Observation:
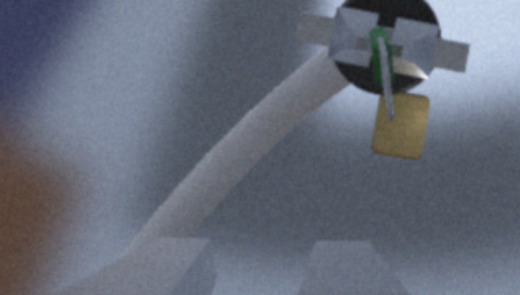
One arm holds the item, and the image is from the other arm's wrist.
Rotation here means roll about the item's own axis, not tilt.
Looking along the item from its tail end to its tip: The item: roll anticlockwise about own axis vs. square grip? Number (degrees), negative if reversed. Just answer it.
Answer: -17
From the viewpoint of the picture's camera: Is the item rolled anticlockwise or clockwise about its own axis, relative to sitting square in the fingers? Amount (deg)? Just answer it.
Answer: 17 degrees anticlockwise
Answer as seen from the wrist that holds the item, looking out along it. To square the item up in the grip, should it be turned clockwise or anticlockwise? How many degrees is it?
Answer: 17 degrees anticlockwise
